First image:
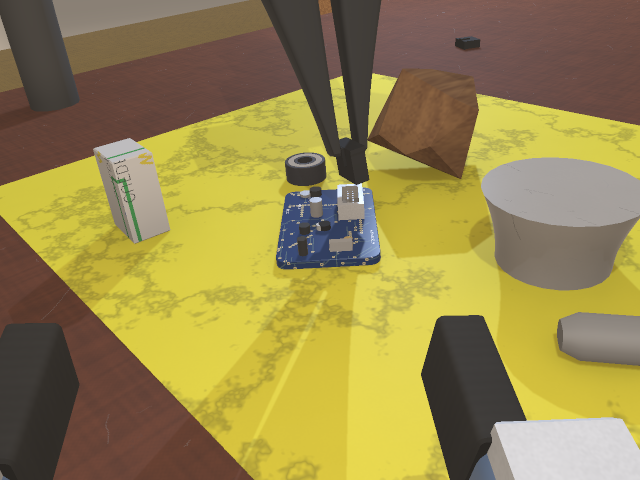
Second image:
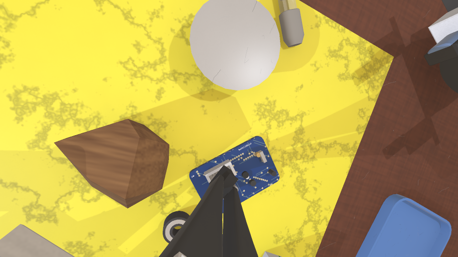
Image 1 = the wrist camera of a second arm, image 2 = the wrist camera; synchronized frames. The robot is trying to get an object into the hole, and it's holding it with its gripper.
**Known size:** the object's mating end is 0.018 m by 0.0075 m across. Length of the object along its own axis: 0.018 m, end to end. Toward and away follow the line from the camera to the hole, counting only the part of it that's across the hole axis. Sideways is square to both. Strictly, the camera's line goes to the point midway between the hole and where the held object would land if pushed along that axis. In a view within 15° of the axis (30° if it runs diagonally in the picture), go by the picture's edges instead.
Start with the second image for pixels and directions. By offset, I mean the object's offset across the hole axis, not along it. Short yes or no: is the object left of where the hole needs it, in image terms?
Yes
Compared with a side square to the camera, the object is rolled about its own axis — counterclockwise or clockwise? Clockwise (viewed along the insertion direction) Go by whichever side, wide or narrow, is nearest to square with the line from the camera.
Counterclockwise
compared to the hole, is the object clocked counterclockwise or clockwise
counterclockwise
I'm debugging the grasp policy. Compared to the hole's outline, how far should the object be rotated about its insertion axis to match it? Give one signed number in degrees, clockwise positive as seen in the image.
26°
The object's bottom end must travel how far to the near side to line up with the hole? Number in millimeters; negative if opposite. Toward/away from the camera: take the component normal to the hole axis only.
-2.5
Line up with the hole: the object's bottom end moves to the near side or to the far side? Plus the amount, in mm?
2.5 mm to the far side
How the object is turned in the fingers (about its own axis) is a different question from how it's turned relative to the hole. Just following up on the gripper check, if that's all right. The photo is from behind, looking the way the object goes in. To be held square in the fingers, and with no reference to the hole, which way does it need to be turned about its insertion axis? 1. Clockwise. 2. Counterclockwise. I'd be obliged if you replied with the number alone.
1
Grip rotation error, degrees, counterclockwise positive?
+6°
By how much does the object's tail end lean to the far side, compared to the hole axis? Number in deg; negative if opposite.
+7
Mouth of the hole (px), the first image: [350, 194]
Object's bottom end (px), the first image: [354, 177]
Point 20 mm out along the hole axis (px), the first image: [348, 156]
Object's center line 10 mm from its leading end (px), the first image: [350, 159]
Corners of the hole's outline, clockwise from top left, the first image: [341, 186], [357, 185], [359, 202], [342, 203]
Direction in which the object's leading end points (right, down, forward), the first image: [0.19, 0.86, 0.47]
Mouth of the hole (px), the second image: [221, 174]
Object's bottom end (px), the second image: [220, 176]
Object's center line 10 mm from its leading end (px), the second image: [222, 182]
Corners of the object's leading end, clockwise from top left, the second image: [223, 164], [231, 169], [216, 187], [208, 183]
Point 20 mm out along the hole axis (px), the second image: [226, 183]
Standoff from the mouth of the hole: 7.9 mm
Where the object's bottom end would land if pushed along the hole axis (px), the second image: [218, 173]
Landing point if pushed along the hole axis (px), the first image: [354, 192]
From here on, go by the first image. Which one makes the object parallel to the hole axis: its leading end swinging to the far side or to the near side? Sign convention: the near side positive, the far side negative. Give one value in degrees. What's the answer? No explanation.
-2
